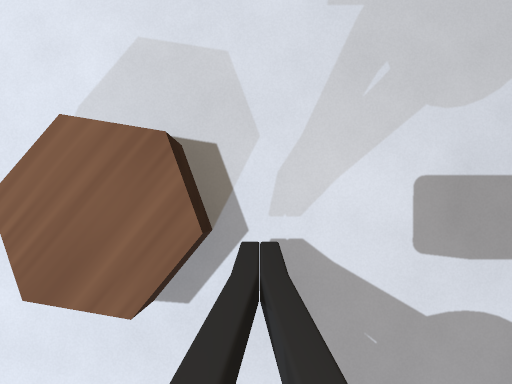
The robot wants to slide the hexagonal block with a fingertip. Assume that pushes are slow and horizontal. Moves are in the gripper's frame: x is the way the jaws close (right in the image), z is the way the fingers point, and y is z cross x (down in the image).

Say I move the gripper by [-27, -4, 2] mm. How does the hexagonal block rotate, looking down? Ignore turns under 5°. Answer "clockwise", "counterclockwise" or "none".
none

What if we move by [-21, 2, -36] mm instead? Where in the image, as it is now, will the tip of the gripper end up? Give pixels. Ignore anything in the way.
[167, 353]

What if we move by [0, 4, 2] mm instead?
[259, 262]
